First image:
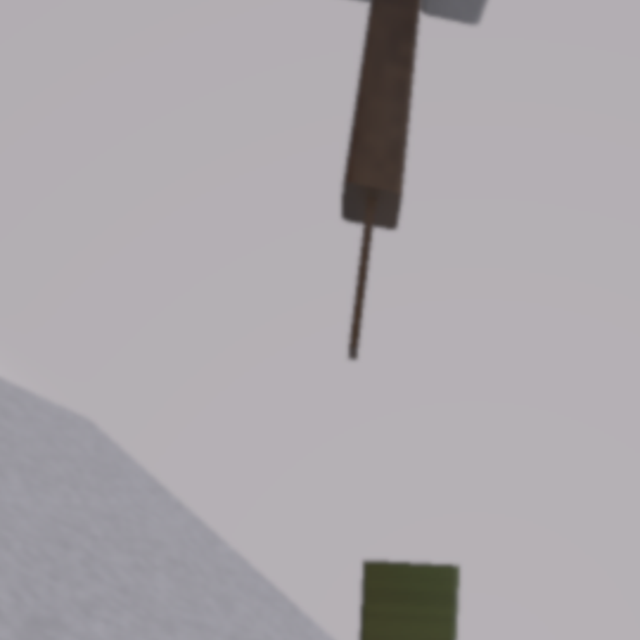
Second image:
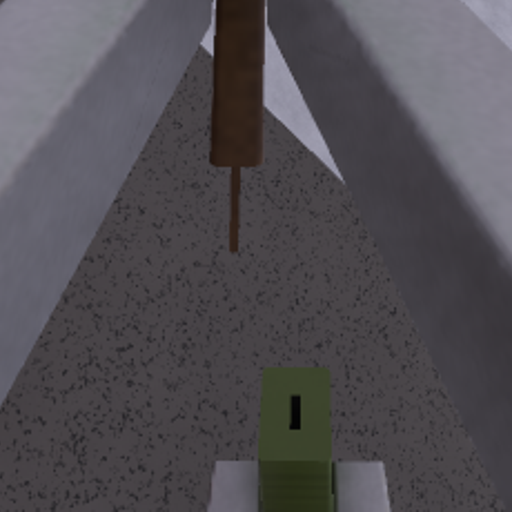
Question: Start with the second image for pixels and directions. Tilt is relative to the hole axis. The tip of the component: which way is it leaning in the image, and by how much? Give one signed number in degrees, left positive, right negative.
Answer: 4°
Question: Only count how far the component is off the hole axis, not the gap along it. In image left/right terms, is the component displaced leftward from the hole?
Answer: Yes
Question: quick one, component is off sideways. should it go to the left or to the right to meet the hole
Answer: to the right
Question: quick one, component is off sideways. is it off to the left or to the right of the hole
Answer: to the left
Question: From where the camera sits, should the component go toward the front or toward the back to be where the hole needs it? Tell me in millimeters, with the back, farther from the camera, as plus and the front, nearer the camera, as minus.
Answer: -6.2 mm
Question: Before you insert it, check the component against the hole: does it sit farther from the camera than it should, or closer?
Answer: Farther
